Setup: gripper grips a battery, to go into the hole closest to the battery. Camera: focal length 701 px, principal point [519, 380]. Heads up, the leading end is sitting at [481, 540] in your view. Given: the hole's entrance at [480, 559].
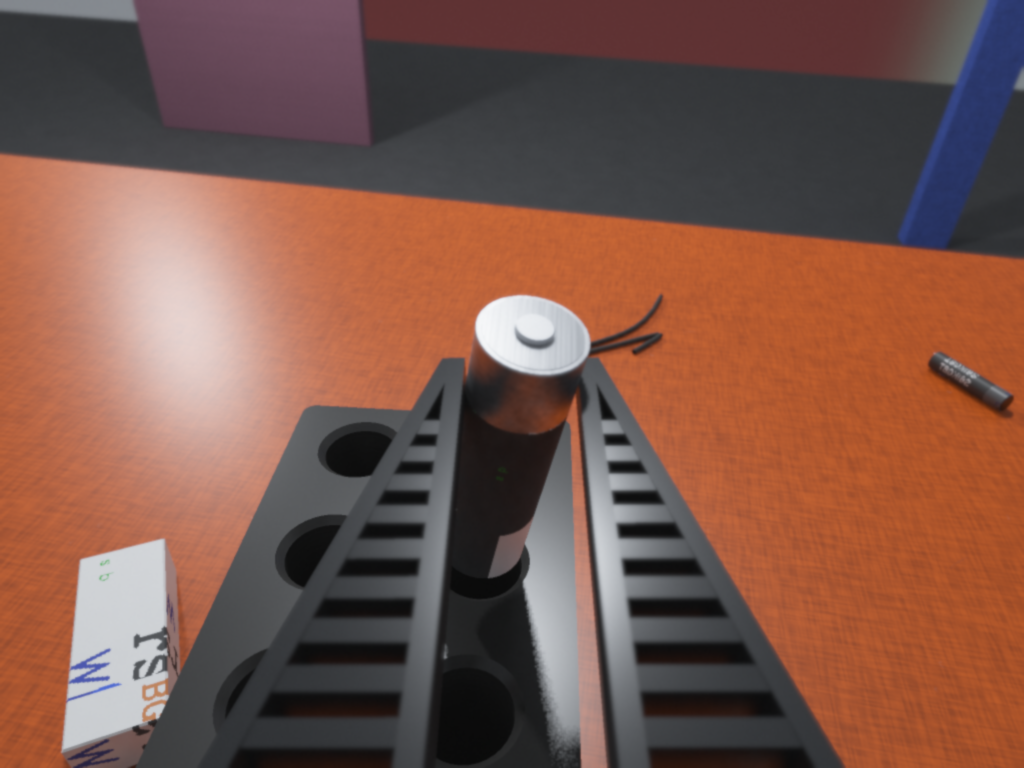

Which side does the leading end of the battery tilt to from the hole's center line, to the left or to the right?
Left
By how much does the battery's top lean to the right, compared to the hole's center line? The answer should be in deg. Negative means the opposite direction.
+7
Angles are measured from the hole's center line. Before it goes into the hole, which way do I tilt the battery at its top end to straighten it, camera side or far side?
Far side
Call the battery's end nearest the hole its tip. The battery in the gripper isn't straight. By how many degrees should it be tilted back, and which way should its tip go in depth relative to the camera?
10°, tip toward the camera
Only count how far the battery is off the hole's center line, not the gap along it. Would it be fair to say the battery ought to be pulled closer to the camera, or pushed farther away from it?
pushed
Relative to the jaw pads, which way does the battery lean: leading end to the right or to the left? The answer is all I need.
Left
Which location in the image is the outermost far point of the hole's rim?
[481, 528]
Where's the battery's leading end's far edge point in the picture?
[482, 505]
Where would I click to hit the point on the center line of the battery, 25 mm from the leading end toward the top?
[496, 480]
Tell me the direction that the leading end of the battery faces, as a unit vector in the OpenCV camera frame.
[-0.17, 0.69, 0.70]
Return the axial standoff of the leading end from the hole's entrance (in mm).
8.3 mm
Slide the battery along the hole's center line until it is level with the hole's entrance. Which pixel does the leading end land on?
[480, 562]
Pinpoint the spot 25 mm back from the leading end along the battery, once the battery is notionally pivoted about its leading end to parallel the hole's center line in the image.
[482, 466]
